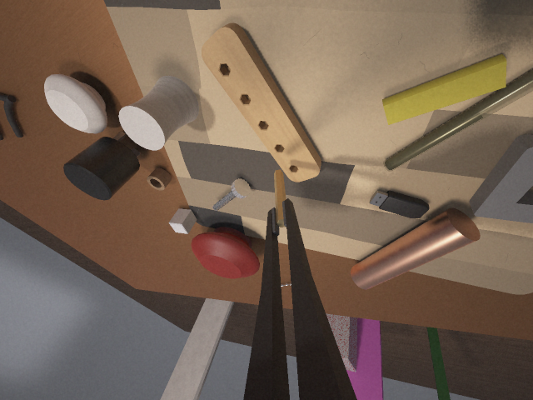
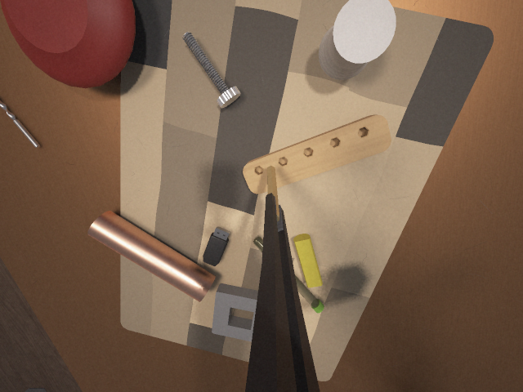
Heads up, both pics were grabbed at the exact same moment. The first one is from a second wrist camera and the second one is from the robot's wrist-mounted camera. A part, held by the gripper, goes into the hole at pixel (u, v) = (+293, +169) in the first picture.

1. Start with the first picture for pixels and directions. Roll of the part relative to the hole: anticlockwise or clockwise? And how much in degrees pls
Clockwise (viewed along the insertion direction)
Hard to tell from this view: probably between 7° clockwise and 22° anticlockwise. I'd look again from closer, or from another side.
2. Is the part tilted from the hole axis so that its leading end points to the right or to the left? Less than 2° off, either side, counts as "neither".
left
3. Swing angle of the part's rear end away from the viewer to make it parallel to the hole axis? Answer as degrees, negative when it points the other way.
14
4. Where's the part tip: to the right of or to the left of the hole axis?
left
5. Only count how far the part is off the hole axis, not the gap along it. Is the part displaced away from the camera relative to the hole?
No
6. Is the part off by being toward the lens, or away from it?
Toward the lens, 7.9 mm.
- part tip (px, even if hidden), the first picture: (278, 173)
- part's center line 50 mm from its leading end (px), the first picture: (282, 217)
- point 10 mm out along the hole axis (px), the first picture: (291, 177)
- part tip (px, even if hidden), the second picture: (270, 169)
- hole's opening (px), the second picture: (258, 170)
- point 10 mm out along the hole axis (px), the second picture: (257, 173)
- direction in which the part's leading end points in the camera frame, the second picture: [0.00, -0.60, 0.80]
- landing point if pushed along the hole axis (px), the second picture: (272, 164)
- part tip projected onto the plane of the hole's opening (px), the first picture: (284, 157)
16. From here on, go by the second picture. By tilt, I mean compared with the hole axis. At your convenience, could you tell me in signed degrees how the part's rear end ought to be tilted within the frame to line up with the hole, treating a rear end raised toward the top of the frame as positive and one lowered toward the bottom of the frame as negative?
+18°
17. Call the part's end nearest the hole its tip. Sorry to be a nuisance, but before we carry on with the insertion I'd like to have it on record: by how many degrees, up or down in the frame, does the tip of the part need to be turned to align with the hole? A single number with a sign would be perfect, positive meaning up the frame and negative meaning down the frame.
-18°
